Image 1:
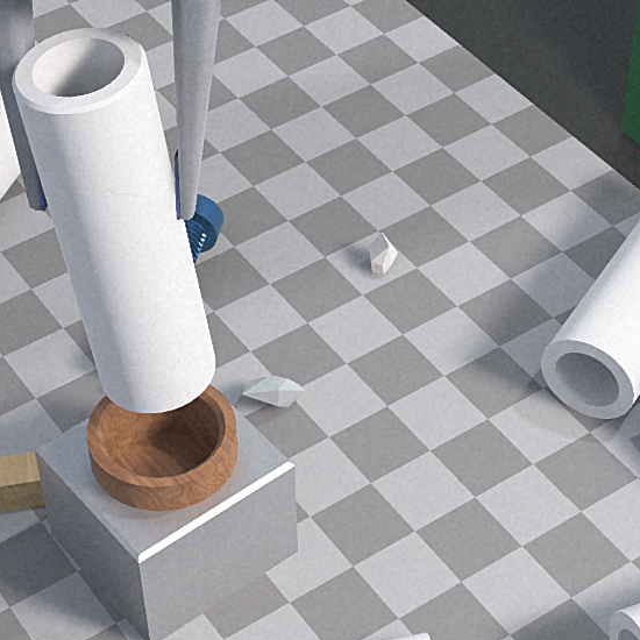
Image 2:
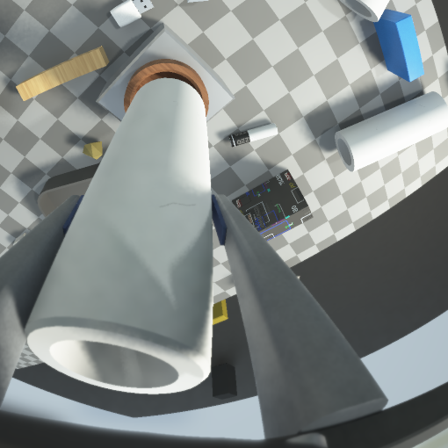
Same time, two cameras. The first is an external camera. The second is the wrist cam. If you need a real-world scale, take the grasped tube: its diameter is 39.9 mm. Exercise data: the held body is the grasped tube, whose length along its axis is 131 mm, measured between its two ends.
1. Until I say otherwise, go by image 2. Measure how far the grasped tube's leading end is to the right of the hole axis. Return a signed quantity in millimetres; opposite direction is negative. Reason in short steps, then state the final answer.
Tip at (167, 113), hole at (166, 104)
Gap along the axis ≈ 26.2 mm
Pushed straight in, it lands at (166, 98)
Its miss has a component of 0.8 px to the right
Scale that way ≈ 1.63 px/mm
Offset = 0.8 / 1.63 = 0.5 mm
So: 0.5
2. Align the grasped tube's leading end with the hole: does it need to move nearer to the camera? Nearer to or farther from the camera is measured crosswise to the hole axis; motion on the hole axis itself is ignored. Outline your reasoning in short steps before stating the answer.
Image 2: tip at (167, 113), hole at (166, 104)
Image 1: tip at (158, 369), hole at (161, 428)
Let g be the gap along the axis, d the offset away from image 2's camera, and s the offset to the right in image 2
s ≈ 0.5 mm
In image 2 it looks 5.0 mm out along the axis: 0.34 g + 0.94 d = 5.0
In image 1 it looks 20.2 mm out along the axis: 0.66 g - 0.74 d - 0.16 s = 20.2
Solving: g = 26.1 mm, d = -4.1 mm
So: No
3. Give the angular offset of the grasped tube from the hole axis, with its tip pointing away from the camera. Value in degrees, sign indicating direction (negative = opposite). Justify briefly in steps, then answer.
Tip at (167, 113)
50 mm back along its center line: (158, 161)
If it were straight, that would be at (170, 160)
The difference has a component of 0.5 px further from the camera
At about 2.19 px/mm, that's 0.5 / 2.19 = 0.2 mm
Its back end leans asin(0.2 / 50) = 0° that way
So: 0
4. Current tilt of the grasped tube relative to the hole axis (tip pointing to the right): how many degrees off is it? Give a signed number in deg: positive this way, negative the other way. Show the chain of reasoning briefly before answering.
Tip at (167, 113)
50 mm back along its center line: (158, 161)
If it were straight, that would be at (170, 160)
The difference has a component of 12.6 px to the left
At about 2.55 px/mm, that's 12.6 / 2.55 = 4.9 mm
Its back end leans asin(4.9 / 50) = 6° that way, so its tip points to the right
So: 6
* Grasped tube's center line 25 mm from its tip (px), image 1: (144, 318)
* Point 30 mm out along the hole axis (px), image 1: (154, 370)
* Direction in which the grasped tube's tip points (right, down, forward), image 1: [0.13, 0.68, 0.72]
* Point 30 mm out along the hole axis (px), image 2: (167, 123)
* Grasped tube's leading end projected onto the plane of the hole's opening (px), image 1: (164, 419)
